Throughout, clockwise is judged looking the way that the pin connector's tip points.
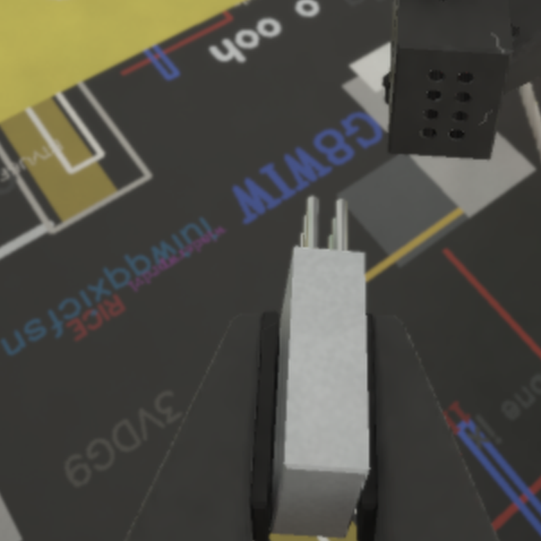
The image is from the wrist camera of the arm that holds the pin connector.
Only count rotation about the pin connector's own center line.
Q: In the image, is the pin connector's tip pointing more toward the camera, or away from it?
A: Away
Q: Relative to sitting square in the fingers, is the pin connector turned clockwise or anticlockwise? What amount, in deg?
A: Clockwise, 7°
